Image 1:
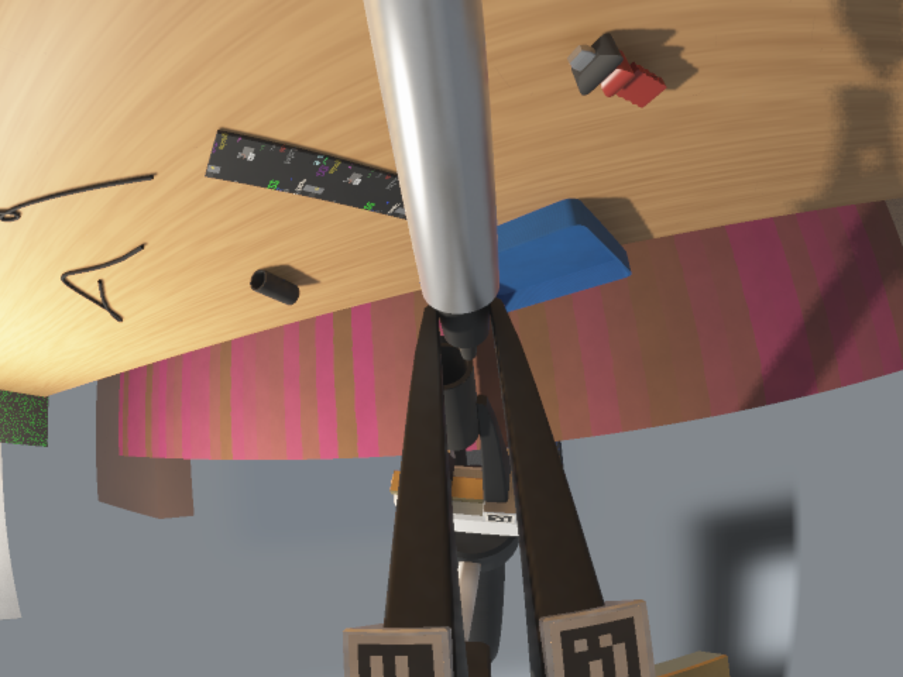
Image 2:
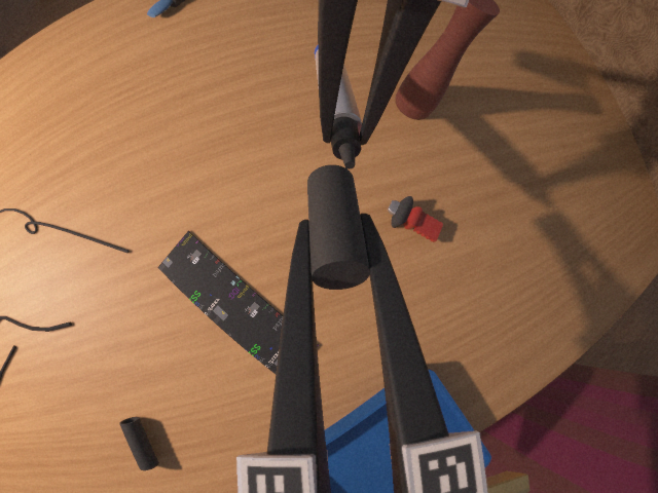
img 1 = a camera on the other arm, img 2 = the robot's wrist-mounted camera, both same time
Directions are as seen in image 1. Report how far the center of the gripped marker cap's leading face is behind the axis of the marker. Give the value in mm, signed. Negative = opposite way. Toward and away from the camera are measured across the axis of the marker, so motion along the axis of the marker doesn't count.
3

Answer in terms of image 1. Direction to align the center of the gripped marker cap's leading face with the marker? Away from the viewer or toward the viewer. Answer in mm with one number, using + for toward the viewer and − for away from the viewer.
3
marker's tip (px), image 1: (469, 354)
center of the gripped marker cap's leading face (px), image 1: (443, 365)
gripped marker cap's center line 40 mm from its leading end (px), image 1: (455, 424)
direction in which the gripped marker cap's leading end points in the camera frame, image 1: [-0.10, -0.64, -0.76]
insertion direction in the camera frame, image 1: [-0.10, -0.64, -0.76]
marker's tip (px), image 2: (349, 165)
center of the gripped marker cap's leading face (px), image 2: (330, 181)
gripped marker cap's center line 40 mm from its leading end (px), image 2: (339, 266)
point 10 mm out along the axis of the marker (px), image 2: (352, 181)
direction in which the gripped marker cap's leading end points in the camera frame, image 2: [-0.07, -0.82, 0.57]
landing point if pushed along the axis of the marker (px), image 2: (329, 169)
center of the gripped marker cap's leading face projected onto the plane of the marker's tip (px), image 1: (440, 350)
